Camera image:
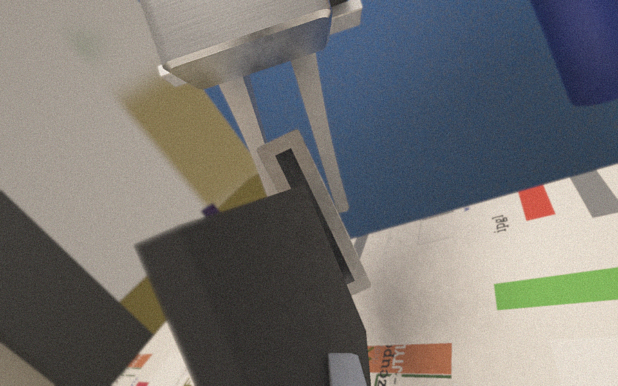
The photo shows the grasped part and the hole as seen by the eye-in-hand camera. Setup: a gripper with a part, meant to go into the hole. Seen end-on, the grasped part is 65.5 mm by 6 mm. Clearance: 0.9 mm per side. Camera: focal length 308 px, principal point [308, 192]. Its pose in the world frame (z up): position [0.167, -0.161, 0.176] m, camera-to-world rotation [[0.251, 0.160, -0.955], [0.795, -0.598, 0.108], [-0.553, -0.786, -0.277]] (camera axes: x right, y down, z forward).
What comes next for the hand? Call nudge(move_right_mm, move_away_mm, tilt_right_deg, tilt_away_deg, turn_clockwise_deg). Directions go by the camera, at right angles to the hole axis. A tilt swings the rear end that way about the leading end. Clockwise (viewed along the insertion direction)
nudge(-2.1, -14.5, 8, 6, -2)
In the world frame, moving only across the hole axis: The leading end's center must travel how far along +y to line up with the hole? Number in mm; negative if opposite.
4.2
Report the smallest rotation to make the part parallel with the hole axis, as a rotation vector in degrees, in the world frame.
[1, 8, 5]
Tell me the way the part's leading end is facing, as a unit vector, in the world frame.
[-0.92, 0.26, -0.29]
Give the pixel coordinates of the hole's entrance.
[316, 220]
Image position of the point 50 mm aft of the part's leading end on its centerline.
[314, 318]
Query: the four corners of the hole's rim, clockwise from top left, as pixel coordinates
[274, 155], [291, 147], [355, 280], [339, 287]
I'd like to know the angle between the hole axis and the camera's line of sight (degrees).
14°
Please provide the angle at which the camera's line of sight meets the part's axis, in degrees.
17°
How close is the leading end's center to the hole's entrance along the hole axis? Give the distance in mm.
Can't tell exactly from nearly end-on: roughly 9 to 24 mm. A look from the side would help.
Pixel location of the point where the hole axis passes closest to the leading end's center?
[317, 227]
